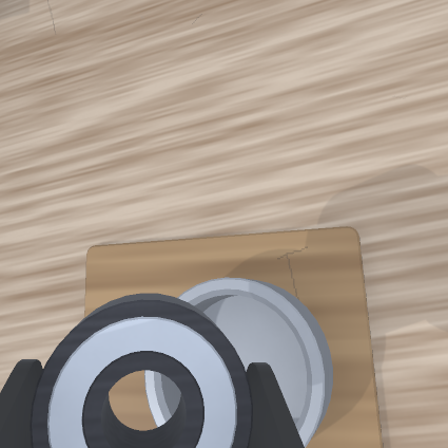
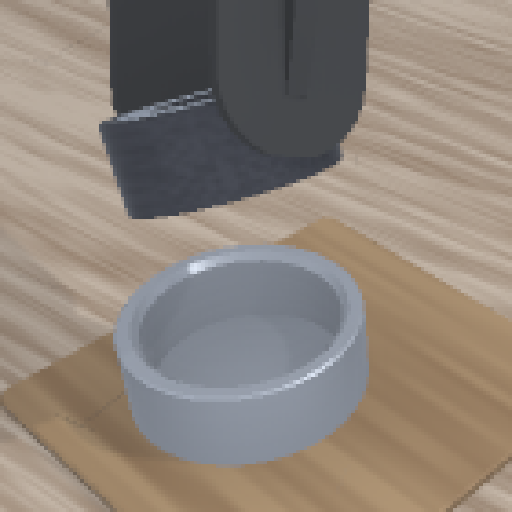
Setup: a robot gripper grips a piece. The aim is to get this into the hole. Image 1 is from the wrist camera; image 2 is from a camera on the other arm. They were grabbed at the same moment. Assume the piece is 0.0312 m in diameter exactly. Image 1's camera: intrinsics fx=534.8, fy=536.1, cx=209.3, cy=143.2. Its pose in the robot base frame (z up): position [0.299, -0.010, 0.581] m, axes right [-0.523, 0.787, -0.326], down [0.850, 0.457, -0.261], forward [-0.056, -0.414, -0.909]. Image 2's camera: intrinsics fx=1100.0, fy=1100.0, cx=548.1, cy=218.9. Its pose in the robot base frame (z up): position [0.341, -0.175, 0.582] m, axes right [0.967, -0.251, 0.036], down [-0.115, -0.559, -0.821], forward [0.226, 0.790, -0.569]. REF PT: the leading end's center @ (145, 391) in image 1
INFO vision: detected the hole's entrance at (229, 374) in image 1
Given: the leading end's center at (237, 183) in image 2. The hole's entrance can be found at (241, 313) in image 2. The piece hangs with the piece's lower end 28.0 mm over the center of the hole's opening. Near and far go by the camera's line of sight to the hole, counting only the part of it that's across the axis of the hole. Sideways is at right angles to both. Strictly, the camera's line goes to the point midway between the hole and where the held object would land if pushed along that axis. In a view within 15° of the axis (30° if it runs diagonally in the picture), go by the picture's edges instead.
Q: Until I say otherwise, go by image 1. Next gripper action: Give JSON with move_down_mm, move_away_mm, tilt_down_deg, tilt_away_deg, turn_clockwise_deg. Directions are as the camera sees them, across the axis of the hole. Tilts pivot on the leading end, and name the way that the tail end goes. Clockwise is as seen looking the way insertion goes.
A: {"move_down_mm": 2.7, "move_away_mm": -5.2, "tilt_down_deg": -13, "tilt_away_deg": 22, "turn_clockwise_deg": 0}
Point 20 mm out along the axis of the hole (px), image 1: (195, 389)
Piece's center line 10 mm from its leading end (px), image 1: (144, 408)
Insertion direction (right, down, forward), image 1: [0.33, 0.26, 0.91]
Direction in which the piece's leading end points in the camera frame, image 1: [-0.10, 0.20, 0.98]
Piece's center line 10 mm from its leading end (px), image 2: (217, 117)
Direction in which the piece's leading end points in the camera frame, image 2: [0.23, 0.94, 0.24]
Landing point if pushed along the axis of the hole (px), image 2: (259, 332)
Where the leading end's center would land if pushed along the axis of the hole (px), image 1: (202, 370)
